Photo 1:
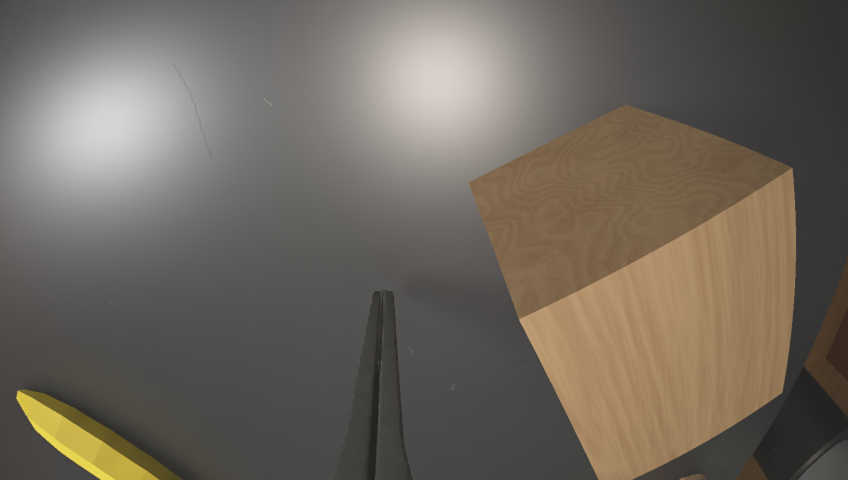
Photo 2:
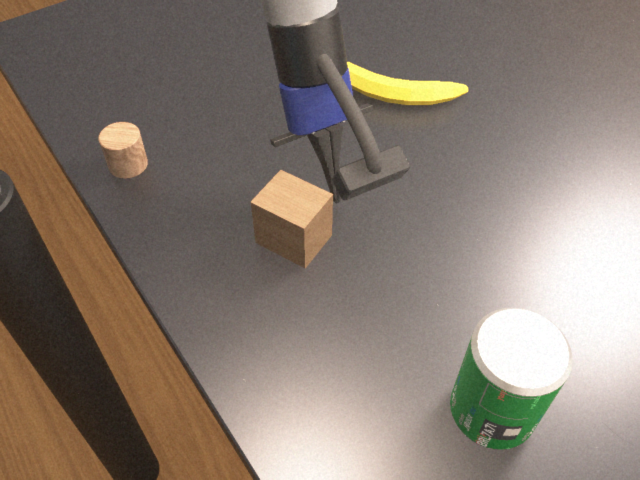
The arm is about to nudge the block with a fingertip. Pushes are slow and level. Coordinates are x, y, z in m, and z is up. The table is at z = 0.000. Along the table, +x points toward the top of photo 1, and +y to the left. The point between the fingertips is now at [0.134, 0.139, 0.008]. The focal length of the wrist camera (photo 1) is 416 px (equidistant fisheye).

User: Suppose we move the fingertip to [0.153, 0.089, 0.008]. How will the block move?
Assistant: It slides, and turns clockwise by about 5° (seen from above).

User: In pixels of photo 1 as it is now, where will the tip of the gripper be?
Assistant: [557, 234]

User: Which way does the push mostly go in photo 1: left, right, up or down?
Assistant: right

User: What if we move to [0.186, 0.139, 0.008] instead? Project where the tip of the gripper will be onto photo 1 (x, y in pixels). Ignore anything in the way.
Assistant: [376, 114]

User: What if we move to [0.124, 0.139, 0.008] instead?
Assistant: [385, 324]

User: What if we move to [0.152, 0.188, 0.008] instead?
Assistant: [215, 240]

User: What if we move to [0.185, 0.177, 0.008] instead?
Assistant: [233, 125]

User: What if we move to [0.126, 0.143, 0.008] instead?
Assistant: [370, 317]

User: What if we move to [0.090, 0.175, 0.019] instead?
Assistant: [285, 418]

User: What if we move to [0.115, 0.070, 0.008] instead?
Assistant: [592, 337]
